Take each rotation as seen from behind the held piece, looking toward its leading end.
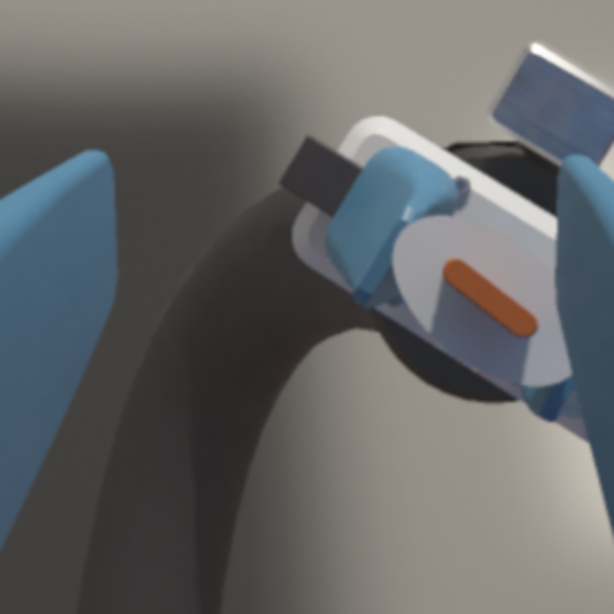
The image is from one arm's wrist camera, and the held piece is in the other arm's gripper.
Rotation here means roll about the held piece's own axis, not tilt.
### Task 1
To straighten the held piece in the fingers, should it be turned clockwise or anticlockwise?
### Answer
clockwise

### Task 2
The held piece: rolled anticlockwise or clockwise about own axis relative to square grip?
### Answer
anticlockwise

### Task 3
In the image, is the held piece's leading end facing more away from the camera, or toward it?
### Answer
toward
